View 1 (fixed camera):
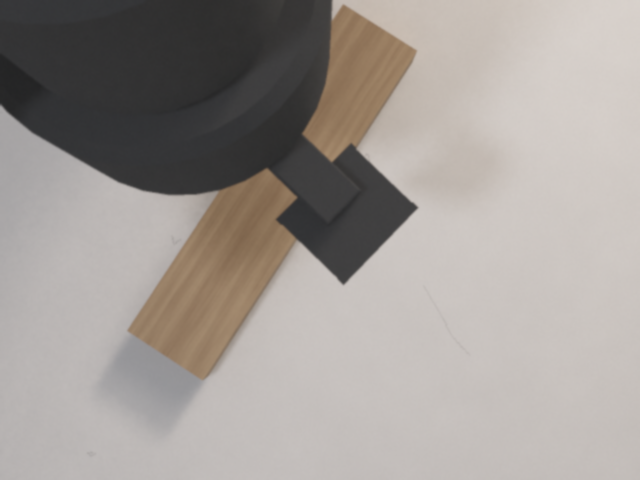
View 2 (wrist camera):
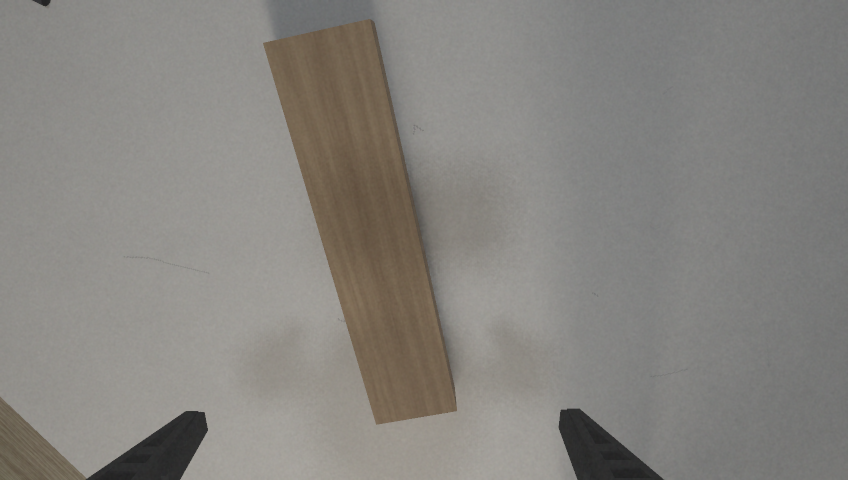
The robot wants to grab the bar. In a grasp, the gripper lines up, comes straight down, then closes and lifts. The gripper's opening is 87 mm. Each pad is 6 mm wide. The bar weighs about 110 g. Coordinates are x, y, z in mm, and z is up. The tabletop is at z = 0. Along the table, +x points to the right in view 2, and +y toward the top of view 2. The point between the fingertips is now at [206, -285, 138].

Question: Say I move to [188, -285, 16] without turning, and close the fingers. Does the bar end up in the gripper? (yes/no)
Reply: yes
